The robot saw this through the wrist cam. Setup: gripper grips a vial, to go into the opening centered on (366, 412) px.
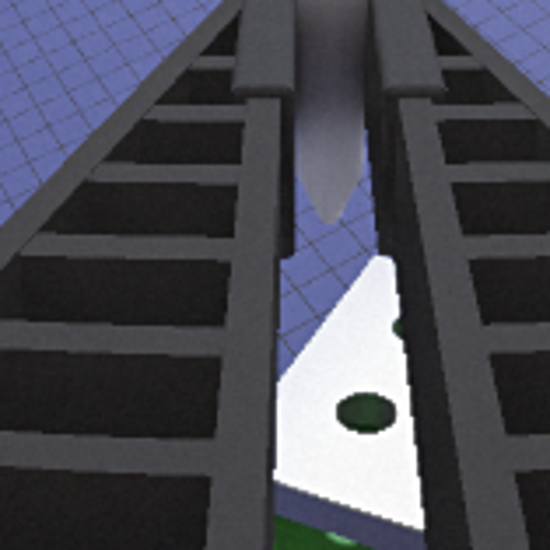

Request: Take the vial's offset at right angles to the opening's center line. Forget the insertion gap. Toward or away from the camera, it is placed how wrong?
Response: Too much toward the camera
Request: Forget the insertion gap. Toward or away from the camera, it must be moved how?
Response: Away from the camera
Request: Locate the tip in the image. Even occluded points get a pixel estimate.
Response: (329, 220)
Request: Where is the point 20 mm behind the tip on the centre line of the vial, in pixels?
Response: (330, 84)
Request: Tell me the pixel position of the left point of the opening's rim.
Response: (334, 411)
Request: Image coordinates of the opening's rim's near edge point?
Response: (365, 434)
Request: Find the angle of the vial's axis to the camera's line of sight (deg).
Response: 57.7
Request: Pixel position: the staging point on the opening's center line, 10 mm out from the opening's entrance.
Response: (369, 365)
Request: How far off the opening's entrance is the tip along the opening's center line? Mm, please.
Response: 42 mm
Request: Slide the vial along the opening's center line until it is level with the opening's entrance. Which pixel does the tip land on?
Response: (322, 444)
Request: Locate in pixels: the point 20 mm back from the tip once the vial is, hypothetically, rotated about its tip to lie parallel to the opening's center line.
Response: (332, 86)
